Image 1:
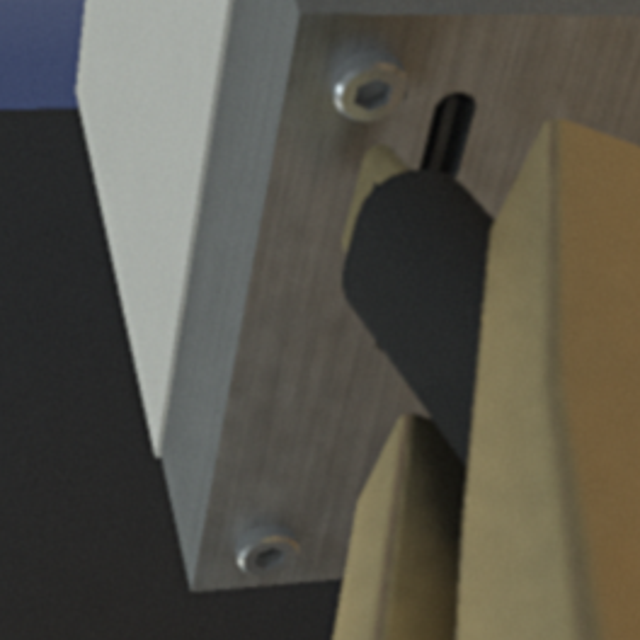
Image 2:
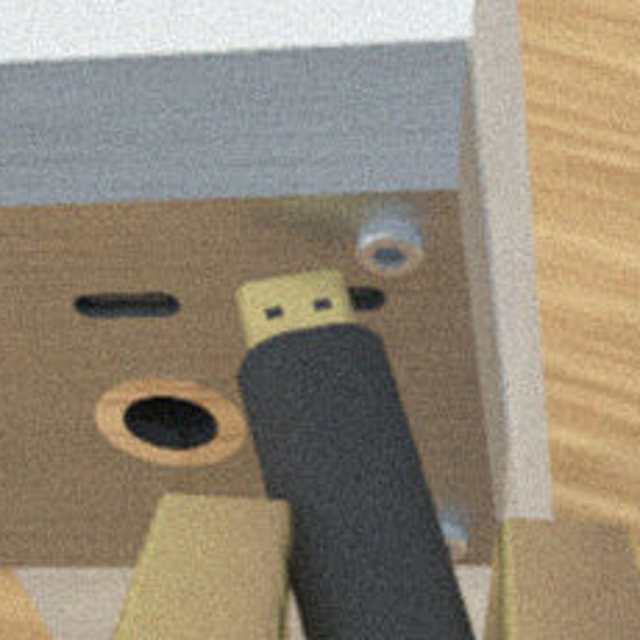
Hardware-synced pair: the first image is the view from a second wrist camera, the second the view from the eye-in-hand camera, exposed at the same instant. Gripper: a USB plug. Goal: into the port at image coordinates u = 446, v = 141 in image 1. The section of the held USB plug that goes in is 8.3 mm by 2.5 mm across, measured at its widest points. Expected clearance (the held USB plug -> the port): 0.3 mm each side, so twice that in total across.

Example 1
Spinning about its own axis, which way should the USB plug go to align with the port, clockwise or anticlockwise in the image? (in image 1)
It should go anticlockwise.
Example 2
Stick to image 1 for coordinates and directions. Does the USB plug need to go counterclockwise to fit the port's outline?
Yes
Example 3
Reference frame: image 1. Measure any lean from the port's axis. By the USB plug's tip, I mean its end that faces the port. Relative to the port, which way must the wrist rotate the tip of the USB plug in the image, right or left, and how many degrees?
Right, 11.2 degrees
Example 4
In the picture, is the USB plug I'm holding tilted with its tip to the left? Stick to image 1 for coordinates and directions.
Yes
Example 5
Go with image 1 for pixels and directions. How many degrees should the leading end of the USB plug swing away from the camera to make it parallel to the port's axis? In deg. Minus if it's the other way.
-14.4
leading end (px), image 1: [368, 199]
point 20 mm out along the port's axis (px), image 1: [526, 350]
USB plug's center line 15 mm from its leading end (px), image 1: [449, 299]
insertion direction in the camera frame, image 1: [-0.27, -0.71, 0.65]
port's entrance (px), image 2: [330, 299]
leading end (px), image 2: [288, 284]
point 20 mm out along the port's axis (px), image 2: [309, 514]
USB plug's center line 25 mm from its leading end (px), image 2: [369, 567]
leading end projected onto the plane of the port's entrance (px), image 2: [292, 250]
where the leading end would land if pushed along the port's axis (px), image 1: [357, 166]
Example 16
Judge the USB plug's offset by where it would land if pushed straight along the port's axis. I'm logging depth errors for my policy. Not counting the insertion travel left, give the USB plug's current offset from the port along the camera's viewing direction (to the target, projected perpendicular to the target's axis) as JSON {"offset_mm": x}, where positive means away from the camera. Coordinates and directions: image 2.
{"offset_mm": -5.4}
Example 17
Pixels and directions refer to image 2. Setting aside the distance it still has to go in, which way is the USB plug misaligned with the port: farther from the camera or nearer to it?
Nearer
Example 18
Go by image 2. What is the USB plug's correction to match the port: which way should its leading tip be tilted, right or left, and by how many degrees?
Right, 18.2 degrees
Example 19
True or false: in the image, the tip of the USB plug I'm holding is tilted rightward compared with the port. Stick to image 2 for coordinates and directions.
False
